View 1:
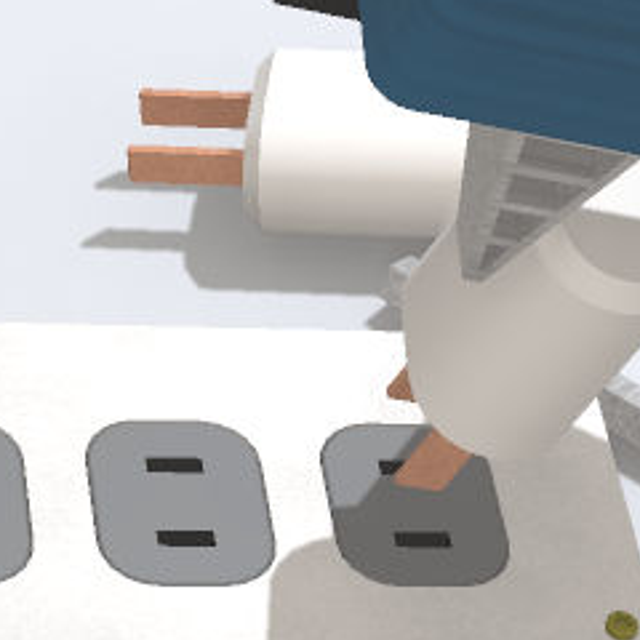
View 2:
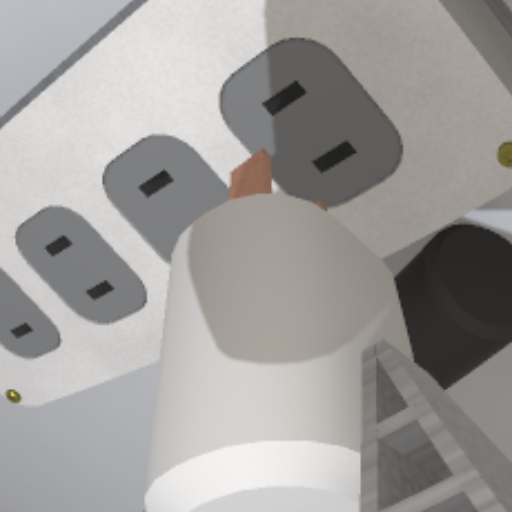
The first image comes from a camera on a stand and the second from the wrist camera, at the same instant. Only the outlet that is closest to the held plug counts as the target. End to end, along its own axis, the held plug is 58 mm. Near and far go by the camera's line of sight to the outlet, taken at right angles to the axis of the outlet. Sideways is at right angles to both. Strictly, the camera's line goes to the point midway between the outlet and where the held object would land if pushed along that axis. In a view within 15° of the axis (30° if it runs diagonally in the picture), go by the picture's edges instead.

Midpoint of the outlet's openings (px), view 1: (414, 503)
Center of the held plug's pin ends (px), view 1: (412, 440)
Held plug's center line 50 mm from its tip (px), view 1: (589, 230)
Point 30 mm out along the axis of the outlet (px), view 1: (462, 337)
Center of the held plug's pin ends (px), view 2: (279, 188)
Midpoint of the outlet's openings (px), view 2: (309, 128)
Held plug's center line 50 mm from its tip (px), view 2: (300, 481)
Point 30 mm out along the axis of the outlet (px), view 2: (255, 238)
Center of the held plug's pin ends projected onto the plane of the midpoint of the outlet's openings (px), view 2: (300, 145)
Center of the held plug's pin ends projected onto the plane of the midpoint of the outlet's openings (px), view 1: (391, 512)

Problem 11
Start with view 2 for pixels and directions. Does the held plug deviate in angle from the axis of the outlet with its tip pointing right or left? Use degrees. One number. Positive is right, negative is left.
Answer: -17.2

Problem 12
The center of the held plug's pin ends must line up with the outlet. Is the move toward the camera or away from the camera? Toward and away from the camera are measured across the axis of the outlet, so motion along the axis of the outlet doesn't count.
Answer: Toward
